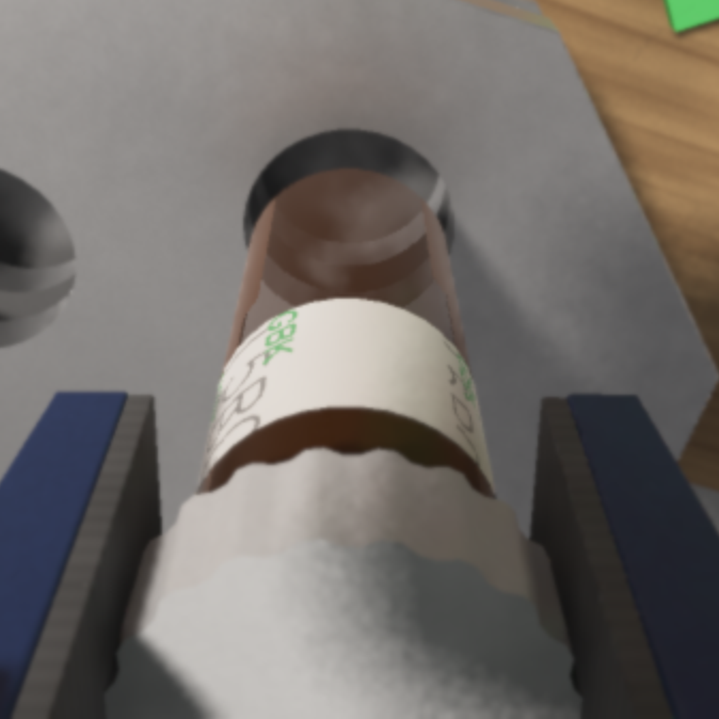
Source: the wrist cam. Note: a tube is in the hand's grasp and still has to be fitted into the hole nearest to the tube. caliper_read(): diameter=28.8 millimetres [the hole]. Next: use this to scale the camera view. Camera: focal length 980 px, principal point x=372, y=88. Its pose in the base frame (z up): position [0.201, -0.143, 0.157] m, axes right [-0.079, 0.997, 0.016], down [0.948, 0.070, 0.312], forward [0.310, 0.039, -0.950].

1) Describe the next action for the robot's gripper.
It's lined up and straight, so push it straight in.
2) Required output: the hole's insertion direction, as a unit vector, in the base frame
[0.00, 0.00, -1.00]
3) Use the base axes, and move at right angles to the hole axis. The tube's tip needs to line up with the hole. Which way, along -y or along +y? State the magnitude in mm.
0 mm
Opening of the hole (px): x=349, y=228
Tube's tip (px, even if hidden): x=348, y=256
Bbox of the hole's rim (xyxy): [243, 129, 454, 320]
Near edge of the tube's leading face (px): x=349, y=175
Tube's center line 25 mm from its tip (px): x=347, y=371
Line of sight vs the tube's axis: 27.9 deg
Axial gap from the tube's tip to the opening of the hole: 8 mm
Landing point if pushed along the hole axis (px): x=348, y=227
